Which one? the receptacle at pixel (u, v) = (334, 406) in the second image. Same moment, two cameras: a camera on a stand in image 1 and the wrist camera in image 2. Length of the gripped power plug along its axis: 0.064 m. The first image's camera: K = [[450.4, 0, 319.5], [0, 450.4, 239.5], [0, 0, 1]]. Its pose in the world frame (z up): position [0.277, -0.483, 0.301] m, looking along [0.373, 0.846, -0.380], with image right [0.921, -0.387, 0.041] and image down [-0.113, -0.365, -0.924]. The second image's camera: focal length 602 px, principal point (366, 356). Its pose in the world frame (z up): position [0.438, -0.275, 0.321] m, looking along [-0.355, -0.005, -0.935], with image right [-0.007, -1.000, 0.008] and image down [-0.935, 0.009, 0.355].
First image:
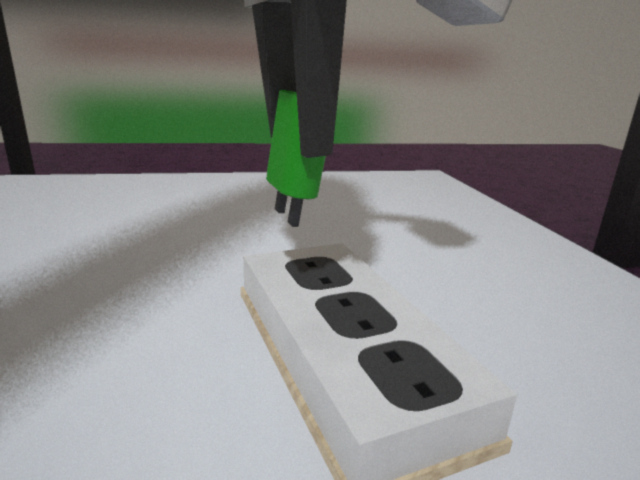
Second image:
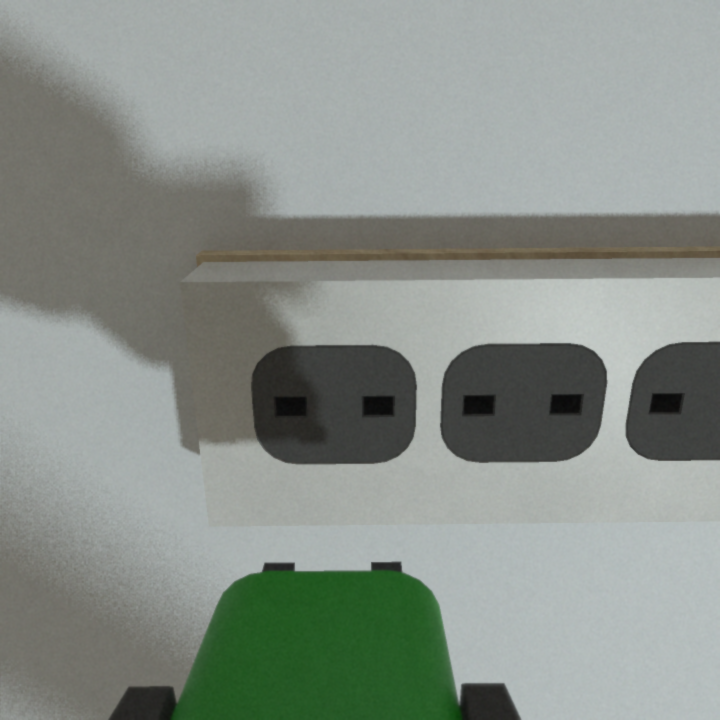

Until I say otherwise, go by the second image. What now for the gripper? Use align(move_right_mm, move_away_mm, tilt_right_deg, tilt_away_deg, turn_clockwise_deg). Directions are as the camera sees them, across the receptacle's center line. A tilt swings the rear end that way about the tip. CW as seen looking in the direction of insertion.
align(-2.6, -20.3, 1, 9, 0)
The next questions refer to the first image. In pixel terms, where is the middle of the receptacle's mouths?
(318, 272)
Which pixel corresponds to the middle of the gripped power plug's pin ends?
(285, 218)
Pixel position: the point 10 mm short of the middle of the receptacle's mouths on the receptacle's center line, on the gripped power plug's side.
(318, 256)
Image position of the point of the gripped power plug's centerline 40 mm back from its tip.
(298, 143)
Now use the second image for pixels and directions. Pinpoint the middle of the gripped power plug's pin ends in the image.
(333, 569)
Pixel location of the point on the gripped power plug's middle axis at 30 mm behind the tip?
(323, 672)
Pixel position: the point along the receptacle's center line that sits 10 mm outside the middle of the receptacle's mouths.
(332, 425)
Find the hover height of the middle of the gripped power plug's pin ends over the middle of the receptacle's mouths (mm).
35.5 mm
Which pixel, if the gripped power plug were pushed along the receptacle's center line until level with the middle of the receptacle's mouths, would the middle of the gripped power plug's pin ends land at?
(339, 477)
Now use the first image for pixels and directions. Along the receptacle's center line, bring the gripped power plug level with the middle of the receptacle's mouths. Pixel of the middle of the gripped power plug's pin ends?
(285, 277)
